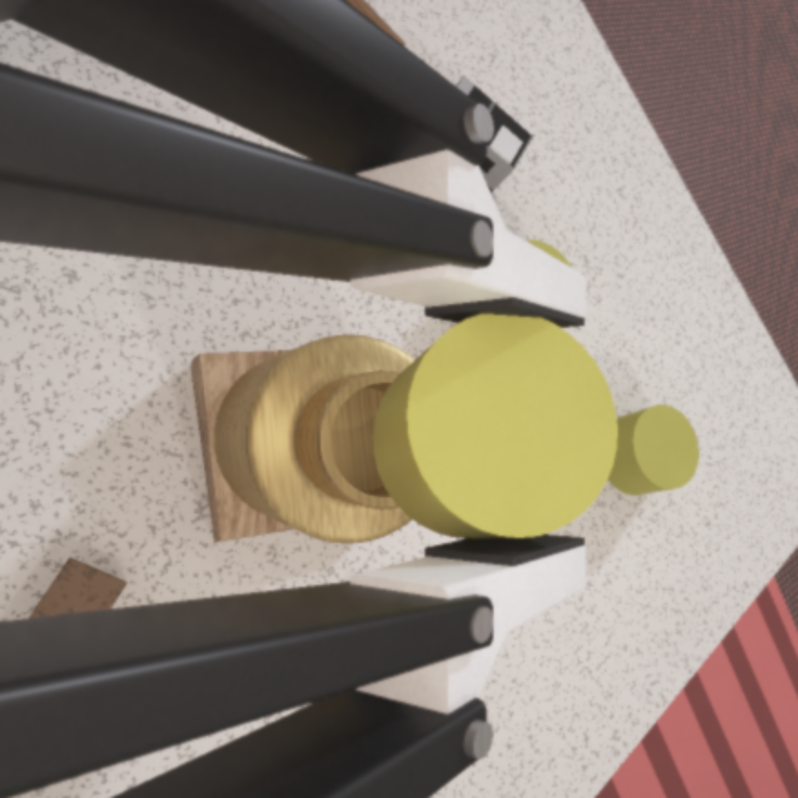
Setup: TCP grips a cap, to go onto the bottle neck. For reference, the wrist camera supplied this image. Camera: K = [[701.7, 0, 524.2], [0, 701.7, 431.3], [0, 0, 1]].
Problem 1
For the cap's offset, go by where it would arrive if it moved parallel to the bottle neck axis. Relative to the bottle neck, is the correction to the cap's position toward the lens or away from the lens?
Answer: Toward the lens
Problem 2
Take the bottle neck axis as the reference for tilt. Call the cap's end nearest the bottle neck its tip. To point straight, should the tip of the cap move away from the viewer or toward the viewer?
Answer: toward
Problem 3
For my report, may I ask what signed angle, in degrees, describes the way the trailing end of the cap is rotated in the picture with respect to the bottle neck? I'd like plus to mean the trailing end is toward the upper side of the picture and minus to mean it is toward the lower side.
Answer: +8.3°
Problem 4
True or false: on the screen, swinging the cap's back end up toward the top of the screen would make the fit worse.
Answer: True
